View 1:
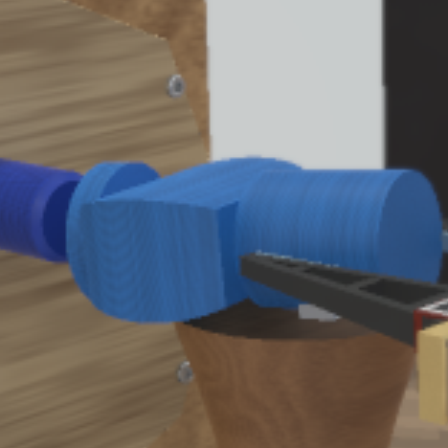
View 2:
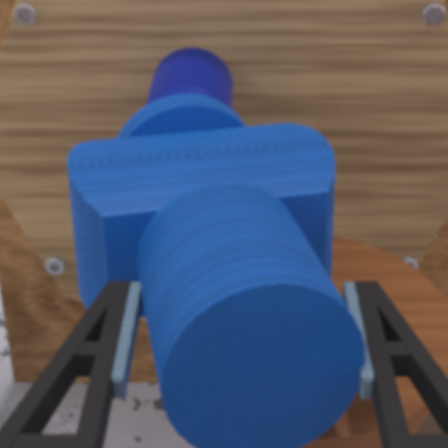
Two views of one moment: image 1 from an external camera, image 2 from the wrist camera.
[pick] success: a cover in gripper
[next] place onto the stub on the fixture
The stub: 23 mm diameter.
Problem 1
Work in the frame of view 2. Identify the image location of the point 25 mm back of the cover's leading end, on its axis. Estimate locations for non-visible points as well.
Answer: (201, 208)
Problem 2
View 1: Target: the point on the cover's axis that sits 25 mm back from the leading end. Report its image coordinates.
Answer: (194, 236)
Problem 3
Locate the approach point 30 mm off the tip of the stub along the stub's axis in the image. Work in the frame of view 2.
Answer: (177, 191)
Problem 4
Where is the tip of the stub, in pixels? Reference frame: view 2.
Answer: (186, 131)
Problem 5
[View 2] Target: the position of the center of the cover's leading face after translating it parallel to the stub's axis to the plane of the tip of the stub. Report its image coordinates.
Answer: (186, 137)
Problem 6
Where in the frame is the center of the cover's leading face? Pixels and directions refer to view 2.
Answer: (183, 162)
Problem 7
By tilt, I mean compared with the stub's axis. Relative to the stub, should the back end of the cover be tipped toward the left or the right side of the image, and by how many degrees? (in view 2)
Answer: Toward the left side, 12 degrees
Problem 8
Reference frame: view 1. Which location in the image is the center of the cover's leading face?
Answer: (107, 233)
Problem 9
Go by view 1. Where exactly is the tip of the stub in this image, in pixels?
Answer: (71, 218)
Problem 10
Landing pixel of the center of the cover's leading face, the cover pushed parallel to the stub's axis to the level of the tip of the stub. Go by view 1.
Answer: (72, 225)
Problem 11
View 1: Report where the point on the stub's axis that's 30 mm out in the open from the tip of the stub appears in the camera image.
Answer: (156, 236)
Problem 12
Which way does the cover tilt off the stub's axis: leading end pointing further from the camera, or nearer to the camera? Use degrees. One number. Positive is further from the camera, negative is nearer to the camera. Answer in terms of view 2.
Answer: 7
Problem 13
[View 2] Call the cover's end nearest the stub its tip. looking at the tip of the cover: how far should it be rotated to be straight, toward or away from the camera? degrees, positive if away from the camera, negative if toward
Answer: -7°
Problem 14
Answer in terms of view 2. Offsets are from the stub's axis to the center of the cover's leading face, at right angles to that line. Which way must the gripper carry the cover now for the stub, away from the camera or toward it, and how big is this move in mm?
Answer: Toward the camera, 2 mm.
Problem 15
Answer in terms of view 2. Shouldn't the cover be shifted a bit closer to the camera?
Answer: Yes
